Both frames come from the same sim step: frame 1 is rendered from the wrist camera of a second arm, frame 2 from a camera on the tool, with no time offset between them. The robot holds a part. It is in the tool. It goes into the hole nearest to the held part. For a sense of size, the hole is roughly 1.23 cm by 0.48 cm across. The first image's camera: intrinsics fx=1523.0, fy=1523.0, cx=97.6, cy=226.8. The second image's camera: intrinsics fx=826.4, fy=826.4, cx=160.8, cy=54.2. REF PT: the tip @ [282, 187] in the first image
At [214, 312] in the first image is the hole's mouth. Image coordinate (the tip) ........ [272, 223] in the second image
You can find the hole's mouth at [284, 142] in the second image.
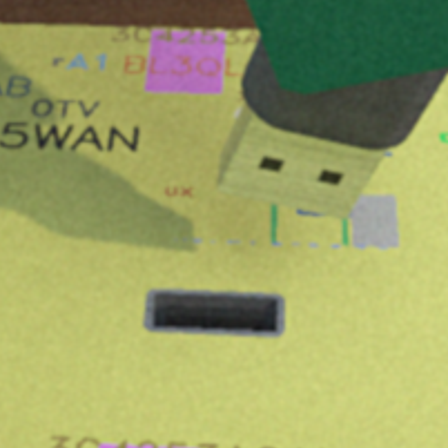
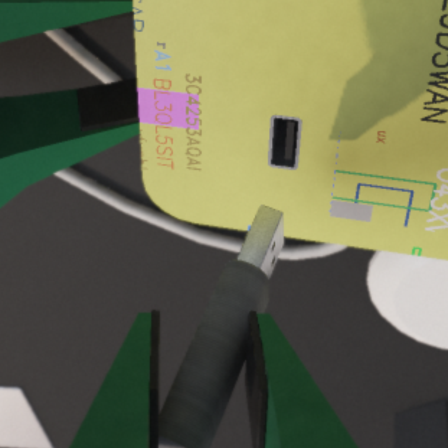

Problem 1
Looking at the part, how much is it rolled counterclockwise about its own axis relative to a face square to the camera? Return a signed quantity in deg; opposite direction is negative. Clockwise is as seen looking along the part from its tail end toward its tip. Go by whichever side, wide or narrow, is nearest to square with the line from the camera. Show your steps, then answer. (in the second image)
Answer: Across its tip, its midline runs from [260, 220] to [283, 228]
Square to the camera, that would run from [261, 218] to [283, 229]
So it's rolled about 11° counterclockwise
=> +11
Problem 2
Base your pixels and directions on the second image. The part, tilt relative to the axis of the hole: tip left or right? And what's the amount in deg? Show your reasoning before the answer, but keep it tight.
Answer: Tip at [272, 223]
30 mm back along its center line: [208, 375]
If it were straight, that would be at [250, 363]
The difference has a component of 39.8 px left
At about 6.31 px/mm, that's 39.8 / 6.31 = 6.3 mm
Its tail end leans asin(6.3 / 30) = 12° that way, so its tip points right
=> 12° right
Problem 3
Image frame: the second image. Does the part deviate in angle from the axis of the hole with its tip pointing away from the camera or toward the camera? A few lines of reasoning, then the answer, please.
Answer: If it were straight, the part would be seen about 46° from end-on
It's seen about 63° from end-on
Its tail end leans 63 - 46 = 17° away from the camera, so its tip points toward the camera
=> Toward
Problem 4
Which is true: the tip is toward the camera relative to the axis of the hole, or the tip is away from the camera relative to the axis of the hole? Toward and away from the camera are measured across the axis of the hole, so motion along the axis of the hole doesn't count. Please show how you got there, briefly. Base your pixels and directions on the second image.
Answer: The second image: tip at [272, 223], hole at [284, 142]
The first image: tip at [282, 187], hole at [214, 312]
Let g be the gap along the axis, d the offset away from the second image's camera, and s the offset to the right in the second image
s ≈ 0.2 mm
In the second image it looks 15.1 mm out along the axis: 0.65 g + 0.76 d = 15.1
In the first image it looks 5.8 mm across the axis (right is positive): 1.0 d + 0.09 s = 5.8
Solving: g = 16.5 mm, d = 5.8 mm
=> Away
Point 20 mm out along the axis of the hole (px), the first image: [217, 151]
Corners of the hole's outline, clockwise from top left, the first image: [153, 292], [278, 298], [277, 333], [149, 327]
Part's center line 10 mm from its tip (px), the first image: [317, 120]
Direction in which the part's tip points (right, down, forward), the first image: [-0.20, 0.54, 0.82]
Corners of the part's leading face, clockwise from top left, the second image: [260, 203], [283, 211], [283, 243], [261, 235]
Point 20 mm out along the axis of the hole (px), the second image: [272, 216]
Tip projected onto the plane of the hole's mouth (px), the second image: [281, 164]
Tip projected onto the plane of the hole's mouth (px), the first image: [274, 316]
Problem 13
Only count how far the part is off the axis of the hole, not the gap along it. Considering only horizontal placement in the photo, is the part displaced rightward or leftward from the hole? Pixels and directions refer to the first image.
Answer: It's displaced rightward.
